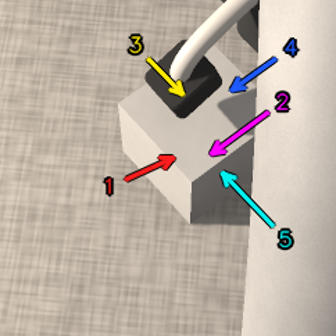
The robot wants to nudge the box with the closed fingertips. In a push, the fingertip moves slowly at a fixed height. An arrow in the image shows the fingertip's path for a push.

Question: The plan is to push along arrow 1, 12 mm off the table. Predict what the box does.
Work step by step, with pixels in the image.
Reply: The push goes from (126, 179) to (172, 158).
In the image, it goes mostly right.
The center of mass is at (199, 133). Projected to the push's height, it's at (198, 147).
The push's line passes through the center of mass.
Pushing right, through the center of mass, slides it with almost no turn.
Answer: It slides along with almost no turn.
